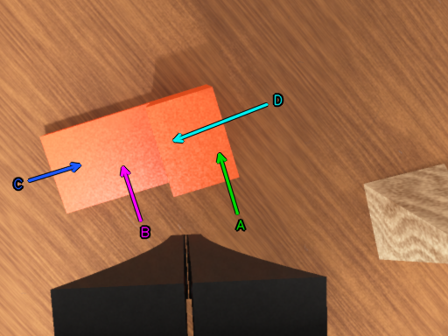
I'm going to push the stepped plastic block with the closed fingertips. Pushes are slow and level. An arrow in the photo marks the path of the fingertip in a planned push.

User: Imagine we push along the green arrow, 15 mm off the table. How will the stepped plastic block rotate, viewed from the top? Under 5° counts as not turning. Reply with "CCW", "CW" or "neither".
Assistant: CCW
